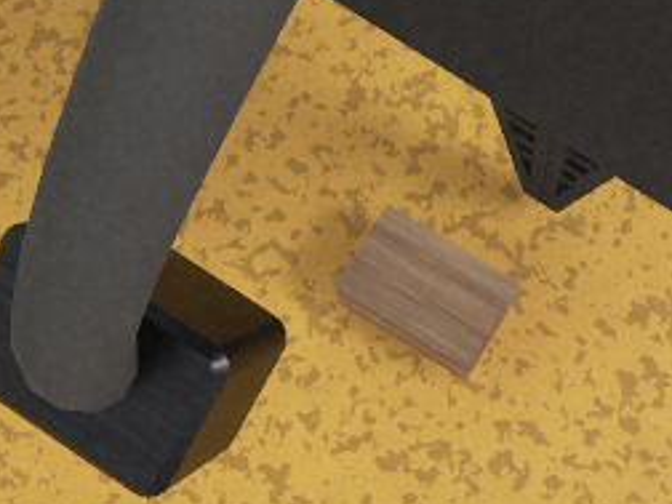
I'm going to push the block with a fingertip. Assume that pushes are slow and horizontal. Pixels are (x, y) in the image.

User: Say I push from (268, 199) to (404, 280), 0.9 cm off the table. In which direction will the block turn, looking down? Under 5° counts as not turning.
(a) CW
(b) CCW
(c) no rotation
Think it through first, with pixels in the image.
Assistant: In the image, it goes mostly right.
The center of mass is at (427, 293).
The push's line passes through the center of mass.
Pushing right, through the center of mass, slides it with almost no turn.
Answer: c
